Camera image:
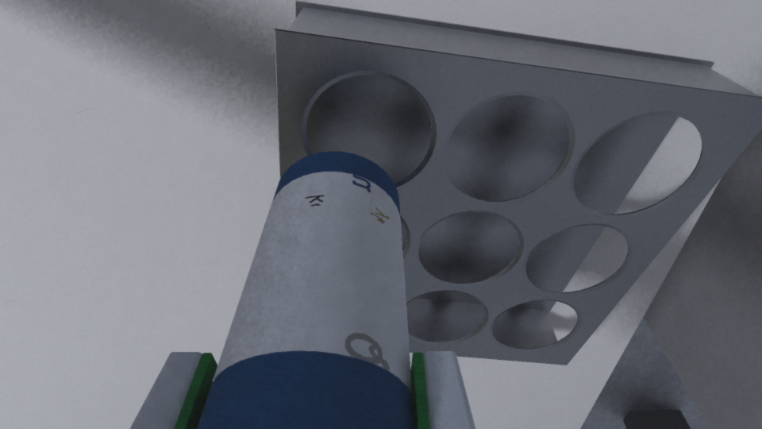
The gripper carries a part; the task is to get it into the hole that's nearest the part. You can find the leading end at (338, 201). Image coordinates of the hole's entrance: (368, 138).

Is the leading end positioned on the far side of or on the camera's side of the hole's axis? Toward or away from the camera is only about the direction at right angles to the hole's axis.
Far side
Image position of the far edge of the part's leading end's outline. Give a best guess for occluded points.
(335, 240)
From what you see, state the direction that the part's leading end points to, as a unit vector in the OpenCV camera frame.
[0.00, -0.64, 0.77]
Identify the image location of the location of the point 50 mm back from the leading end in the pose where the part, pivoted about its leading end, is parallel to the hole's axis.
(322, 311)
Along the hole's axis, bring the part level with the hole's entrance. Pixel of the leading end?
(345, 152)
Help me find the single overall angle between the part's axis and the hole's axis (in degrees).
1°
